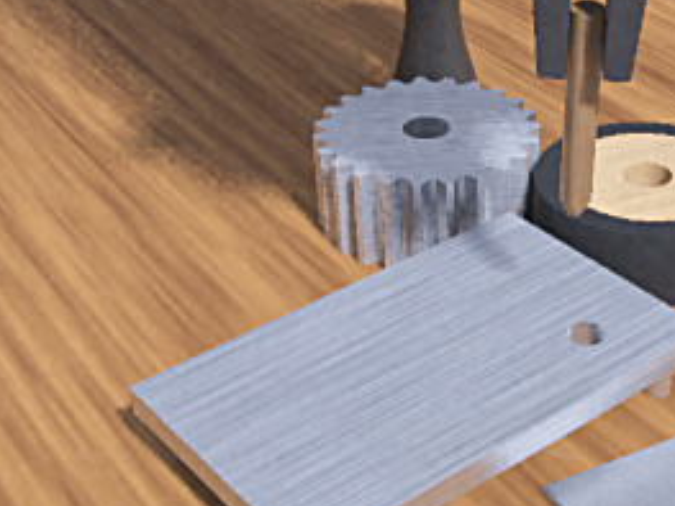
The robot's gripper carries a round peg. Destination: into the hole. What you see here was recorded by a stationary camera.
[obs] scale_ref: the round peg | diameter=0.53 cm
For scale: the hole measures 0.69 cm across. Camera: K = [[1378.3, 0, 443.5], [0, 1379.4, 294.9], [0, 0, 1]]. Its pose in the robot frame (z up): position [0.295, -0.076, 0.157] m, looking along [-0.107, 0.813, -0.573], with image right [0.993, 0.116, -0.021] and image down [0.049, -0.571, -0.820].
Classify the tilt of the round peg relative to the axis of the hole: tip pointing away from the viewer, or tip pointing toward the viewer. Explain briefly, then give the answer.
If it were straight, the round peg would be seen about 58° from end-on
It's seen about 56° from end-on
Its back end leans 58 - 56 = 2° toward the viewer, so its tip points away from the viewer
=> Away

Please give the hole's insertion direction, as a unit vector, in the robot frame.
[0.00, 0.00, -1.00]

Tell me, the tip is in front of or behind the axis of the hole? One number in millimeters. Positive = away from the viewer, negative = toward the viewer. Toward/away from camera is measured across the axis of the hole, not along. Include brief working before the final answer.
Tip at (574, 214), hole at (586, 333)
Gap along the axis ≈ 23.2 mm
Pushed straight in, it lands at (570, 327)
Its miss has a component of 5.3 px away from the viewer
Scale that way ≈ 3.41 px/mm
Offset = 5.3 / 3.41 = 1.6 mm
=> 1.6

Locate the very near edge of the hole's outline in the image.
(586, 345)

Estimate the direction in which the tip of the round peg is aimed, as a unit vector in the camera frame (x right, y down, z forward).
[0.00, 0.80, 0.60]

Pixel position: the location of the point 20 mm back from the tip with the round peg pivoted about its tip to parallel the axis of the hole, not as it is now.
(578, 105)
